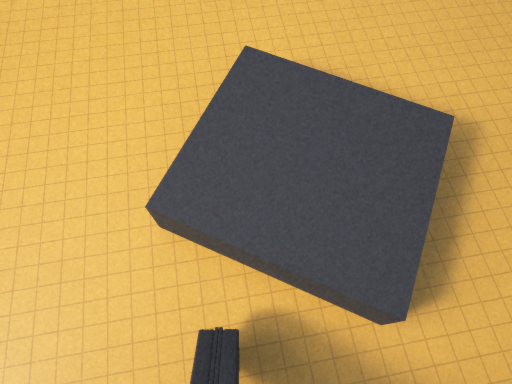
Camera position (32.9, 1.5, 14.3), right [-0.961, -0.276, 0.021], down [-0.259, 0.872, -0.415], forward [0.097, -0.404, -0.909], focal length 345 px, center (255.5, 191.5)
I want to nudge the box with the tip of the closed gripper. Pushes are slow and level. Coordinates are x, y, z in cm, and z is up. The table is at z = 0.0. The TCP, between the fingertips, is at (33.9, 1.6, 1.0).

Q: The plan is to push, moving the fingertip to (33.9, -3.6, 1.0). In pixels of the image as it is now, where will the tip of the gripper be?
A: (259, 212)

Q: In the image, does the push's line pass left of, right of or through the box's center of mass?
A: Left of it

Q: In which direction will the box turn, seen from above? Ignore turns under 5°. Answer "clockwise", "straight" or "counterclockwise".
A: clockwise
